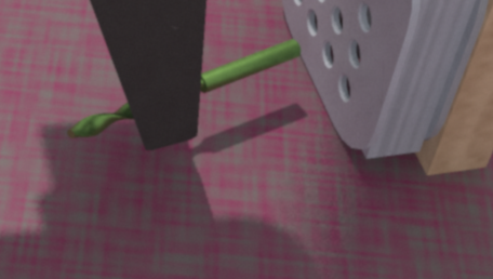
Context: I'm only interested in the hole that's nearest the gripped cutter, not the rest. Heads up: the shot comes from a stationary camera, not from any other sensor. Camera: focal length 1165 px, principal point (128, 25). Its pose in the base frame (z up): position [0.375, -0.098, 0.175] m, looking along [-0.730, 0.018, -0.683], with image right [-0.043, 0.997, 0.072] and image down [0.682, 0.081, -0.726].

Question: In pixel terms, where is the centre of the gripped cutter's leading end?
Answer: (296, 47)

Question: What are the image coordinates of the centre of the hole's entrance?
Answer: (327, 54)

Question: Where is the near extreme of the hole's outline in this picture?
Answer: (332, 53)

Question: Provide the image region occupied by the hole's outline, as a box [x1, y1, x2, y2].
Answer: [323, 42, 332, 66]

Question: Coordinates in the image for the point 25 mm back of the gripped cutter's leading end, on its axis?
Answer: (191, 87)

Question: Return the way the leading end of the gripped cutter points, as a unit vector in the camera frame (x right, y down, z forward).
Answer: [0.87, -0.30, 0.39]

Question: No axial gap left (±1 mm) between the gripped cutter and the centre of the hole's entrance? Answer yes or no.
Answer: no

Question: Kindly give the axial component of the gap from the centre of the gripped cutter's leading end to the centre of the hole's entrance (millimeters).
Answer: 6.7

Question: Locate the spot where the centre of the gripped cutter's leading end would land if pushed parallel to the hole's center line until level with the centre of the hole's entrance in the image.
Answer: (327, 43)

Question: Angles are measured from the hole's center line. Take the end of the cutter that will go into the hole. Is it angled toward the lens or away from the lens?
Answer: Away from the lens

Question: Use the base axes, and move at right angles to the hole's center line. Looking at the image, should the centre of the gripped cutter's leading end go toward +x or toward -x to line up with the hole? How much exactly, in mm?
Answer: 1.1 mm +x

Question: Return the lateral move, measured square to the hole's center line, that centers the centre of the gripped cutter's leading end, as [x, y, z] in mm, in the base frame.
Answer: [1.1, 0.3, -1.8]

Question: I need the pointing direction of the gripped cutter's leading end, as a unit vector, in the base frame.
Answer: [-0.53, 0.85, 0.02]

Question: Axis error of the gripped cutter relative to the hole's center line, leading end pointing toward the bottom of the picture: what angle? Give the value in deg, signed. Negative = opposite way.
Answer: -13

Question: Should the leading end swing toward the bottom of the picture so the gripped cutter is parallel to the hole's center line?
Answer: yes

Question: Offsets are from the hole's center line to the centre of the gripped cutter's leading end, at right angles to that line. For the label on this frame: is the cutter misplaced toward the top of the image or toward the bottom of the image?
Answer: Top

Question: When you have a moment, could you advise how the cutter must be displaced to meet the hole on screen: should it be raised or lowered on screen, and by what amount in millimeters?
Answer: Lowered, 2.0 mm

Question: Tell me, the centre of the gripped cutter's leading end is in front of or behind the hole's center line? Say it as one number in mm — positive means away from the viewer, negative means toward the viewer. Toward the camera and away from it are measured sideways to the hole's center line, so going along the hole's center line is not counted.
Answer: -0.5

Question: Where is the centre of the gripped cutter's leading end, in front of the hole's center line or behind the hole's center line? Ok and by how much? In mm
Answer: 0.5 mm in front
